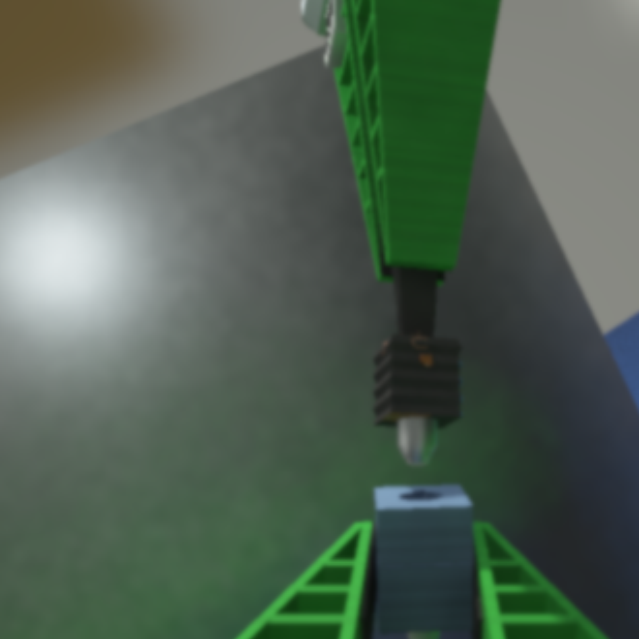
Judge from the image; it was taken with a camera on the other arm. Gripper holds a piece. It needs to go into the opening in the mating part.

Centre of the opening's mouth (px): [420, 496]
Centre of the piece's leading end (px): [417, 464]
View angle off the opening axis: 78°
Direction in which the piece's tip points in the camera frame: [0.01, 0.98, -0.22]
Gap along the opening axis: 2.7 mm
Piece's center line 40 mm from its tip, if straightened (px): [413, 284]
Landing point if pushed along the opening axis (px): [417, 476]

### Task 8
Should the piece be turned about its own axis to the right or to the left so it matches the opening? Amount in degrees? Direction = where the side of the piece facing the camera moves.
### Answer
Left, 14°

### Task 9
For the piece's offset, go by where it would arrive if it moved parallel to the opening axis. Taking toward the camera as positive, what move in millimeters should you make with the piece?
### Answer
22.5 mm

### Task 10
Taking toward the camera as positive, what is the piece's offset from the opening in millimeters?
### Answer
-22.5 mm

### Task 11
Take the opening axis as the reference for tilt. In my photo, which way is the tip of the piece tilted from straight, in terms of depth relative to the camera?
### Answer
Toward the camera
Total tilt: 18°
